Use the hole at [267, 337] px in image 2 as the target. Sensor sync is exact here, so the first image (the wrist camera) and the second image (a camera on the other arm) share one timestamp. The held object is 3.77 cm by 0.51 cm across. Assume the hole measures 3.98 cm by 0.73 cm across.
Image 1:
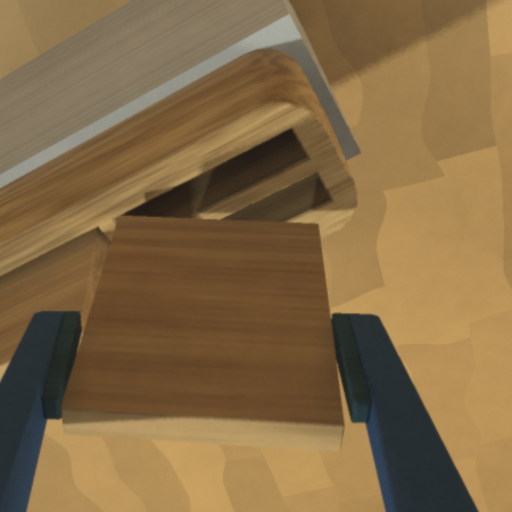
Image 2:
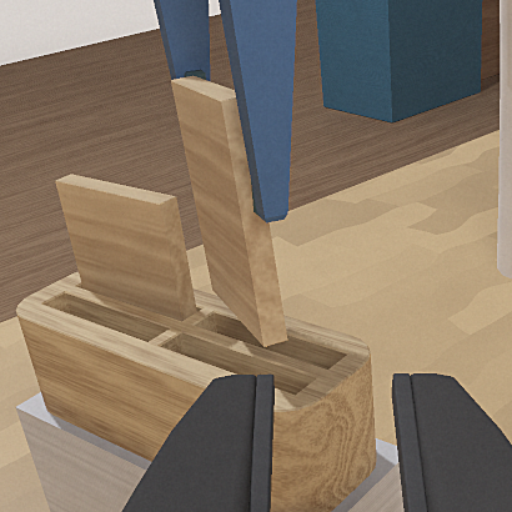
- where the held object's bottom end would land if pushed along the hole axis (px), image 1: (215, 207)
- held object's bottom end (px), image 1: (217, 230)
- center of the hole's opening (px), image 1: (208, 189)
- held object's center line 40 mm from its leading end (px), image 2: (213, 128)
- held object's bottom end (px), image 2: (247, 313)
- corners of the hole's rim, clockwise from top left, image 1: (113, 219), (291, 128), (308, 158), (133, 244)
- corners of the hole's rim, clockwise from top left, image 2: (193, 324), (214, 311), (347, 352), (327, 368)
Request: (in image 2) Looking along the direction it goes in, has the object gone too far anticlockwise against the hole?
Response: No
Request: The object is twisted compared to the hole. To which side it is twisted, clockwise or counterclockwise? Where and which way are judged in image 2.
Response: Clockwise
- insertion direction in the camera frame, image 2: [0.10, 0.84, 0.54]
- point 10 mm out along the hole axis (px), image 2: (261, 298)
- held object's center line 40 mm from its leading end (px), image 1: (204, 386)
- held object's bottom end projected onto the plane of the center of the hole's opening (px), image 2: (251, 345)
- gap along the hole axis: 8 mm
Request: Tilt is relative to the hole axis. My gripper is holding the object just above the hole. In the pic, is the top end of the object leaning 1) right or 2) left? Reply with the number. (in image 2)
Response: 2
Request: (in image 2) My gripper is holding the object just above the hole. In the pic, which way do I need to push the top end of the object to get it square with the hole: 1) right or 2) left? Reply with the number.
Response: 1
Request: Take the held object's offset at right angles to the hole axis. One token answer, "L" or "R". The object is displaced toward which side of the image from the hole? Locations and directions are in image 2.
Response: L
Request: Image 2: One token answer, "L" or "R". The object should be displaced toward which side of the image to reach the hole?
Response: R
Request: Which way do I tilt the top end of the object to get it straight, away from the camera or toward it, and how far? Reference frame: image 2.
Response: Toward the camera, 5 degrees
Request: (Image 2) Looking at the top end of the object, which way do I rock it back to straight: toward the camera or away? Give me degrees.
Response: Toward the camera, 5°
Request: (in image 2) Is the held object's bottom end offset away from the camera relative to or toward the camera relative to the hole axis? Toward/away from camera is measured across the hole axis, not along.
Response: toward
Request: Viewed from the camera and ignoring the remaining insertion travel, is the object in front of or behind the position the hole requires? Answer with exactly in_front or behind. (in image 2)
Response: in_front
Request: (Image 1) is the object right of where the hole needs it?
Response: yes
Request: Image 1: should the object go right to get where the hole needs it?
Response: no
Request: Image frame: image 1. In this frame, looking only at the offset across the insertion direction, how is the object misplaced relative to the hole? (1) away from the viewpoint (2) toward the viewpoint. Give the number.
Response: 1
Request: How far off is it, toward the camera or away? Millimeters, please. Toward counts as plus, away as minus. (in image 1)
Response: -4 mm
